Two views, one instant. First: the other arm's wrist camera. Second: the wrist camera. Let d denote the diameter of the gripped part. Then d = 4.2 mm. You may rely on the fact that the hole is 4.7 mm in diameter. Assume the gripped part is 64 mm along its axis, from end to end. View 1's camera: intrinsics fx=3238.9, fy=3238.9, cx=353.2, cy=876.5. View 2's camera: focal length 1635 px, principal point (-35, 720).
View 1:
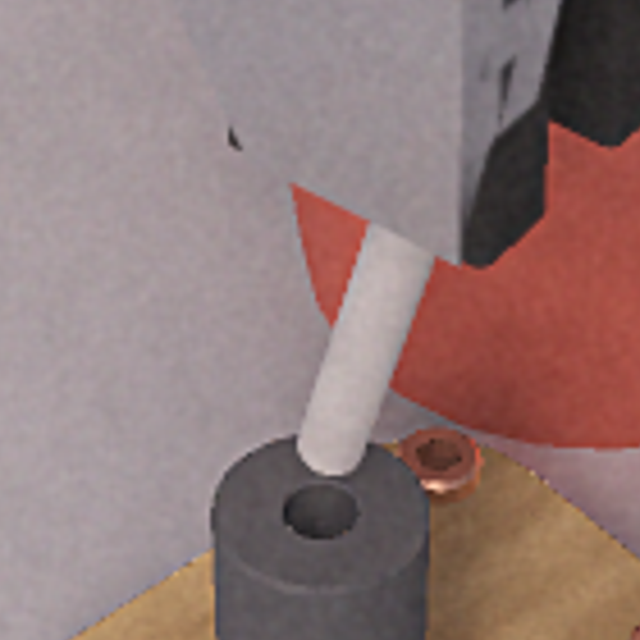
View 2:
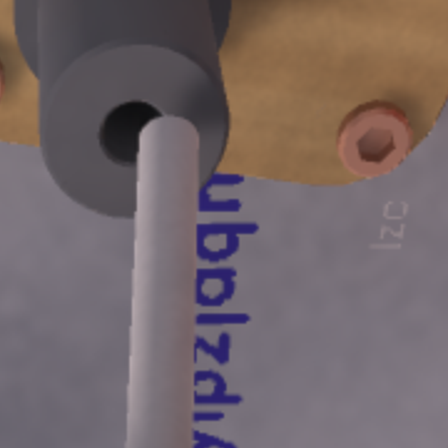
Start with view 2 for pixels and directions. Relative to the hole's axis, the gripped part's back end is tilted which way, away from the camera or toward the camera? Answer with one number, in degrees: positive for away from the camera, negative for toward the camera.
15

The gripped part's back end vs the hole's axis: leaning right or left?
left

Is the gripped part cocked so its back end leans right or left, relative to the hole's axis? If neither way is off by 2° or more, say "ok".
left

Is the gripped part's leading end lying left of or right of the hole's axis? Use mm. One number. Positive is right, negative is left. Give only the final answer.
2.4

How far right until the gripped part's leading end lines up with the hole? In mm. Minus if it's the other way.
-2.4

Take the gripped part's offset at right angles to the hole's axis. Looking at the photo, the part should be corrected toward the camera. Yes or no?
No

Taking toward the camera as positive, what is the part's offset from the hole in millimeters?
0.8 mm
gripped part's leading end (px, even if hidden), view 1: (328, 451)
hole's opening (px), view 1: (320, 508)
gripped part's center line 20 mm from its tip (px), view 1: (390, 274)
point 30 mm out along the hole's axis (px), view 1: (319, 137)
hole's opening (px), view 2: (134, 133)
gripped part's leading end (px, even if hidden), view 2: (169, 133)
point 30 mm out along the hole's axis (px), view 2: (158, 366)
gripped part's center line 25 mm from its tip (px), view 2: (160, 413)
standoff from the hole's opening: 2.5 mm
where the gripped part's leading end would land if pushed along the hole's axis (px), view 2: (166, 117)
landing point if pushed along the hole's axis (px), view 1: (328, 479)
